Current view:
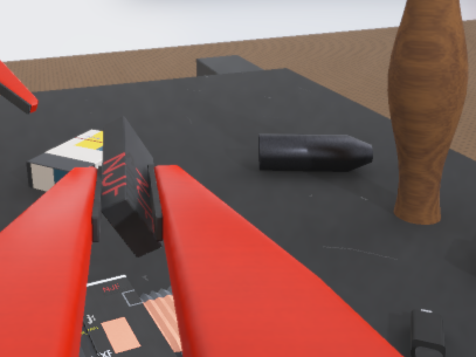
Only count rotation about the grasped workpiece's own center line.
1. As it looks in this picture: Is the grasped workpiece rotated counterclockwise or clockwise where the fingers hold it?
counterclockwise
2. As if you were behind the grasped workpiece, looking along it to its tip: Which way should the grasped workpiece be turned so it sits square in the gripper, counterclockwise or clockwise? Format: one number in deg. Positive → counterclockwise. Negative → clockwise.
-29
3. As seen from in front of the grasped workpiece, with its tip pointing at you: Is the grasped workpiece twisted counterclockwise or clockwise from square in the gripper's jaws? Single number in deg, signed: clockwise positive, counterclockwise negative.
29
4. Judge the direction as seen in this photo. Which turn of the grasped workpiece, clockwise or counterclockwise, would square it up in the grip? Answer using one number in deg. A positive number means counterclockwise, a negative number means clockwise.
-29
